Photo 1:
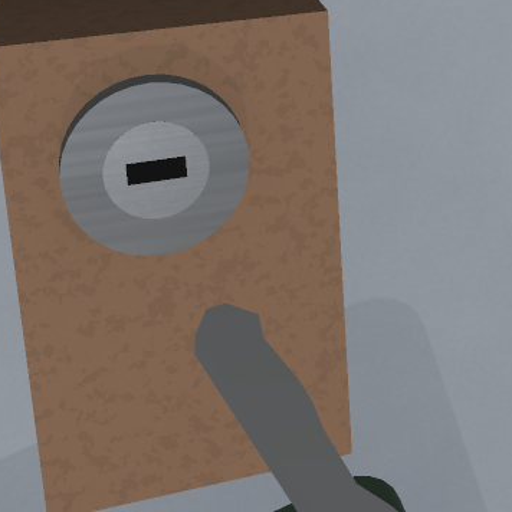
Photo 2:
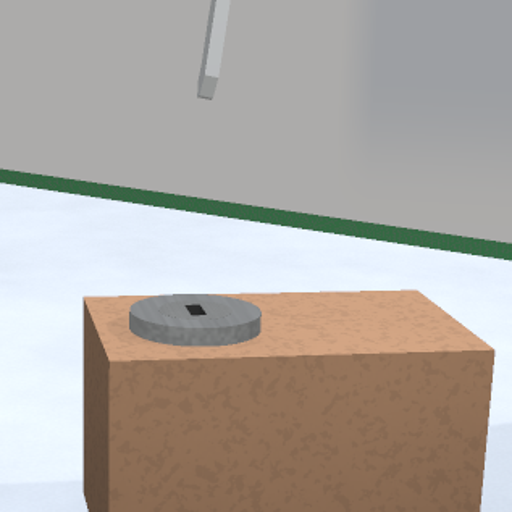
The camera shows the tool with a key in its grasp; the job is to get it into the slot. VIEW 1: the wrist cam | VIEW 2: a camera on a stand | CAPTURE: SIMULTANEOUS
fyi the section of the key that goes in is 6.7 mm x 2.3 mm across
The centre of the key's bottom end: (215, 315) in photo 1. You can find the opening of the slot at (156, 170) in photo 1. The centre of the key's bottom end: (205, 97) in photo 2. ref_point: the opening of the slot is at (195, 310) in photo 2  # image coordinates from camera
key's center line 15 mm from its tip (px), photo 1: (285, 414)
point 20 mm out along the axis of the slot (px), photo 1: (172, 239)
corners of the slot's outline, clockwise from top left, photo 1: (125, 164), (185, 155), (187, 176), (127, 185)
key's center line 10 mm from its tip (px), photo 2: (214, 37)
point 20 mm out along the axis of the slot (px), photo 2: (198, 194)
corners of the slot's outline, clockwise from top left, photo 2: (184, 305), (199, 304), (207, 315), (191, 315)
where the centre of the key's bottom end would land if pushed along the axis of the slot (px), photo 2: (199, 306)
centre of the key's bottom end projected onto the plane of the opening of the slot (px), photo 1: (178, 176)
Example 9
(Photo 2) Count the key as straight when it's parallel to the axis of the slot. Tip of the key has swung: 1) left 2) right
1
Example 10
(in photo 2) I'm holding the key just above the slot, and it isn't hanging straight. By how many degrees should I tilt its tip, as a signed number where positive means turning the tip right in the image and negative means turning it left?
7°
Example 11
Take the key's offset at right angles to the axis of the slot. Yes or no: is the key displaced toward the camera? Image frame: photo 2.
No
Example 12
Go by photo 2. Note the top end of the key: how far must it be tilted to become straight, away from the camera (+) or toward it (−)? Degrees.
-17°
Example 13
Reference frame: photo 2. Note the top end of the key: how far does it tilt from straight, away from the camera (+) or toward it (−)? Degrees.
17°
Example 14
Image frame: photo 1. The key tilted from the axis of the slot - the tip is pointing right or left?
left
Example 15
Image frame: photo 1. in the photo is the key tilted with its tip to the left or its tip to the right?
left
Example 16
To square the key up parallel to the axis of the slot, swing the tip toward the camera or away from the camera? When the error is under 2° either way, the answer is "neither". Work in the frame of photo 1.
away
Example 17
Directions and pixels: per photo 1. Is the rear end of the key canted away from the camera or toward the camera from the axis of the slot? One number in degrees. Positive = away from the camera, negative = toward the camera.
13
